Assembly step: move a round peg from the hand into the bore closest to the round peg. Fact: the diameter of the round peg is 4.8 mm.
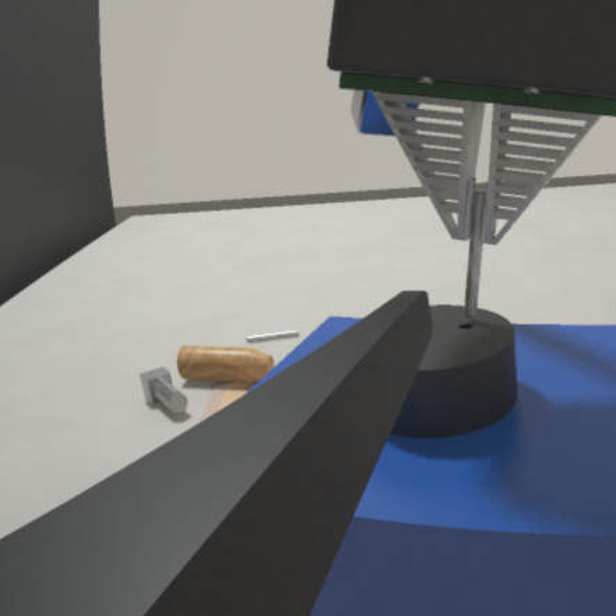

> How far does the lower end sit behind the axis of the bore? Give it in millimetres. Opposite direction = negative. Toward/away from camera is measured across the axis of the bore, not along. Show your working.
Lower end at (469, 316), bore at (465, 326)
Gap along the axis ≈ 2.0 mm
Pushed straight in, it lands at (470, 321)
Its miss has a component of 4.9 px away from the viewer
Scale that way ≈ 1.03 px/mm
Offset = 4.9 / 1.03 = 4.8 mm
Answer: 4.8

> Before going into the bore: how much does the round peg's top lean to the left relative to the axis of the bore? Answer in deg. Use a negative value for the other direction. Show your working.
Lower end at (469, 316)
30 mm back along its center line: (477, 234)
If it were straight, that would be at (465, 235)
The difference has a component of 12.1 px to the right
At about 2.86 px/mm, that's 12.1 / 2.86 = 4.2 mm
Its top leans asin(4.2 / 30) = 8° that way, so its lower end points to the left
Answer: -8

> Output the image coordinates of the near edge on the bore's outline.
(466, 329)

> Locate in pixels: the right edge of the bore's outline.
(473, 326)

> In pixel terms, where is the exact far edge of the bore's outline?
(465, 323)

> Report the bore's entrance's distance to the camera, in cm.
24.3 cm

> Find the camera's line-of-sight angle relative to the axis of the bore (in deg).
68 degrees

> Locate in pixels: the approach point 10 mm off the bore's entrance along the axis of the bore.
(464, 300)

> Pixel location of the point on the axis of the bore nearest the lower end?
(465, 321)
